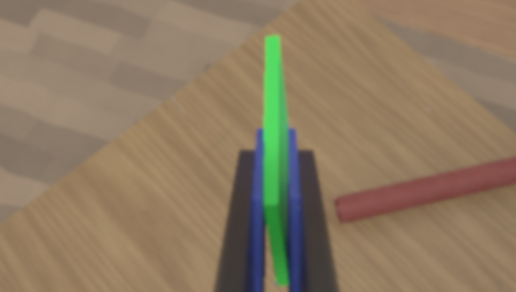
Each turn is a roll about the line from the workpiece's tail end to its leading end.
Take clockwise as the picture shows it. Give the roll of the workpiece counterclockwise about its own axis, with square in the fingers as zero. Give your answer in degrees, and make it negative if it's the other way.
4
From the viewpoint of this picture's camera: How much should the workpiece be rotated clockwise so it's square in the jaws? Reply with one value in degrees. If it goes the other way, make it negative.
4
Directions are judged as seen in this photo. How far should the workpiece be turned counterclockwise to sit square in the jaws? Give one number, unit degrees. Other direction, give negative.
-4
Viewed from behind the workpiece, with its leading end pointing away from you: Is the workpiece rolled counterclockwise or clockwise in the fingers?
counterclockwise
